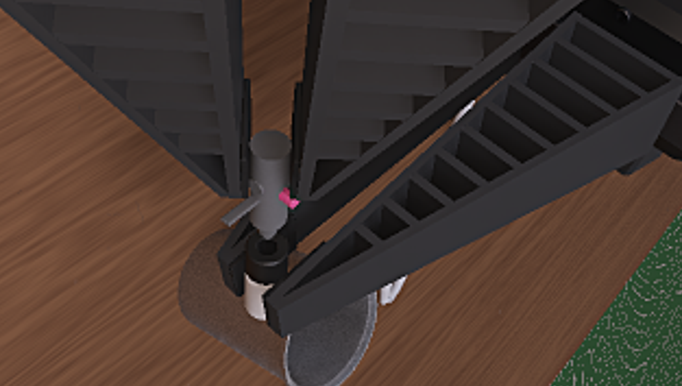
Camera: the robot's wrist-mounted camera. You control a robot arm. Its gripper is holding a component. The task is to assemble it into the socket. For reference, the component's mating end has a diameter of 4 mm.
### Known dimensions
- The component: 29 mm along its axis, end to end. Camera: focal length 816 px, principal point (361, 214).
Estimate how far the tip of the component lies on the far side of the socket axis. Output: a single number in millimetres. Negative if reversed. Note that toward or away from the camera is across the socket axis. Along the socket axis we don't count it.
0
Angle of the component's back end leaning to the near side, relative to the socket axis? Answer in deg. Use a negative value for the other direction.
0
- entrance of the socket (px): (267, 246)
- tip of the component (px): (267, 236)
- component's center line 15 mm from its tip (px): (269, 192)
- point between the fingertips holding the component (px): (270, 162)
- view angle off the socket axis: 35 degrees
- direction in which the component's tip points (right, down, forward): [-0.11, 0.61, 0.78]
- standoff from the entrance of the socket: 4 mm
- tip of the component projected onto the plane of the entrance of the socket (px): (267, 246)
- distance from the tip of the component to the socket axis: 0 mm
